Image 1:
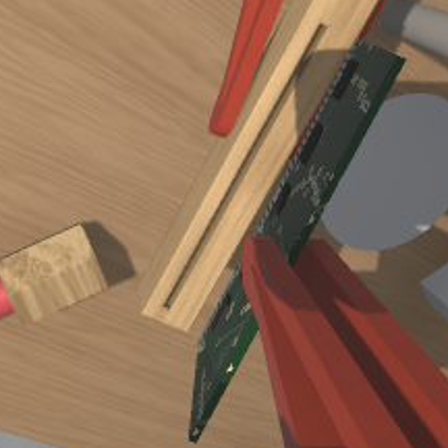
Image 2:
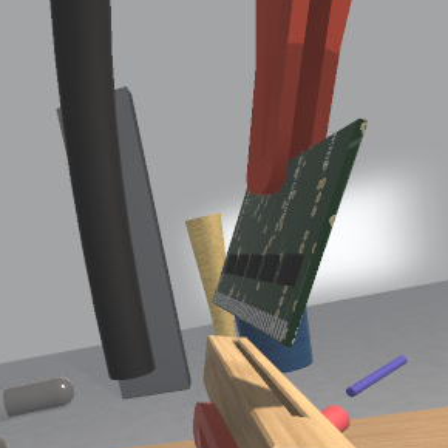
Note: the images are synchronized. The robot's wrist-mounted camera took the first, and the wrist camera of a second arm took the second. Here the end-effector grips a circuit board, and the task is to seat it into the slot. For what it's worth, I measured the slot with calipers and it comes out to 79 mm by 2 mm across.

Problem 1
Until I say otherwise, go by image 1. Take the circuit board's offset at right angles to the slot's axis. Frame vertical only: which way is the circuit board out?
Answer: Toward the bottom
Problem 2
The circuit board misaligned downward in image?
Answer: Yes
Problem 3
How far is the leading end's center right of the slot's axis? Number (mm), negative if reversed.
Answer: 5
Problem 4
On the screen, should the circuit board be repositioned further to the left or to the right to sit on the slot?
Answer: It should be repositioned further to the left.
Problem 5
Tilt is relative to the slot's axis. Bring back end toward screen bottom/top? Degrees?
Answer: Toward screen bottom, 4°
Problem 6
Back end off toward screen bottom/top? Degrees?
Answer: Toward screen top, 4°
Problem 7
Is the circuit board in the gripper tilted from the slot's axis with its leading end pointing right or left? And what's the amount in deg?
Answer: Right, 11 deg
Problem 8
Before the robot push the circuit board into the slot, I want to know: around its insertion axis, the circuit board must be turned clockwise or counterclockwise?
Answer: Clockwise
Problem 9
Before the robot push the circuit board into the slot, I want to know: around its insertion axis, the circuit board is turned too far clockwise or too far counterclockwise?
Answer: Too far counterclockwise
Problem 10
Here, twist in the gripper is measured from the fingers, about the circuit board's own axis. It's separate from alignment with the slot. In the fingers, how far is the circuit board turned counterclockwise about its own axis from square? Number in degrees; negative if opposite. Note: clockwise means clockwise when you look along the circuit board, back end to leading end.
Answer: -21
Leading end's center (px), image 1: (275, 201)
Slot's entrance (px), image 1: (241, 176)
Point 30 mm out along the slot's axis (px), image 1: (271, 226)
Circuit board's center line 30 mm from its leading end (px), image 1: (284, 250)
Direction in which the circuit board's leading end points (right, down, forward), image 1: [0.19, -0.22, 0.96]
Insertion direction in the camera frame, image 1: [-0.01, -0.29, 0.96]
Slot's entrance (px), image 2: (257, 365)
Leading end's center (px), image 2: (239, 318)
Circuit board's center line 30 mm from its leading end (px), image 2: (278, 196)
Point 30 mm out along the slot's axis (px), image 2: (271, 244)
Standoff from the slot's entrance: 12 mm
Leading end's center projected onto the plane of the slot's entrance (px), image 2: (234, 364)
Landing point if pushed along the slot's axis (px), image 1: (263, 183)
